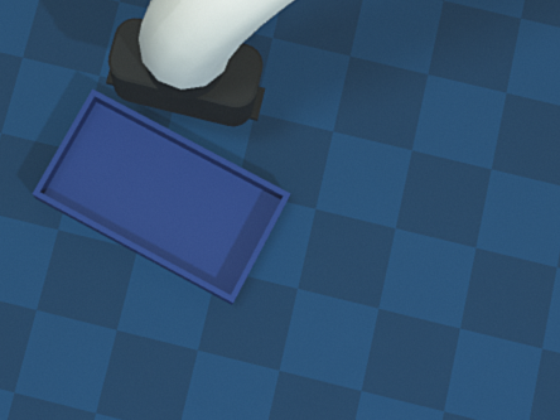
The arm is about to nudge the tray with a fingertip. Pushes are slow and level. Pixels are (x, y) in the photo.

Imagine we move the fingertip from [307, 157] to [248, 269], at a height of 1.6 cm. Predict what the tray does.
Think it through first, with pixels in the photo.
In the photo, it goes mostly down.
The center of mass is at [161, 197].
The push's line passes right of the center of mass.
Pushing down, right of the center of mass, turns it clockwise.
Answer: It slides, and turns clockwise by about 35° (seen from above).
